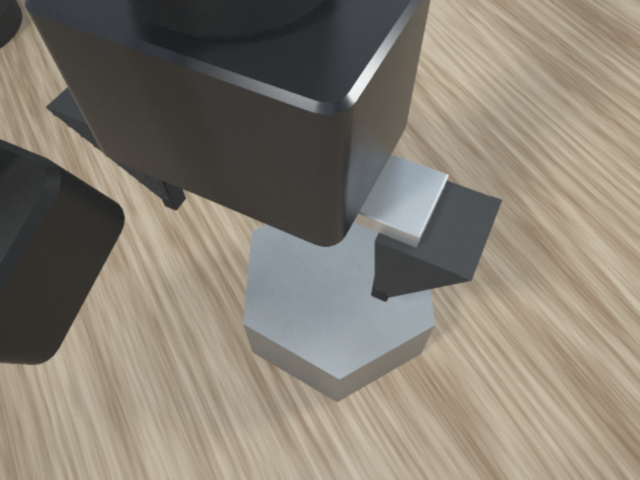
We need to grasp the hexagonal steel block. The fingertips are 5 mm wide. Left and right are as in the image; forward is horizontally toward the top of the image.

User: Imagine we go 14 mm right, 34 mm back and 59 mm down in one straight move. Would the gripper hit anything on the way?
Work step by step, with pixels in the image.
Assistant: Path of the gripper's tip: [273, 244] to [309, 373]
Height above the table: 52 mm to -7 mm
After 24 mm, a finger hits the hexagonal steel block at [381, 343].
Answer: Yes.
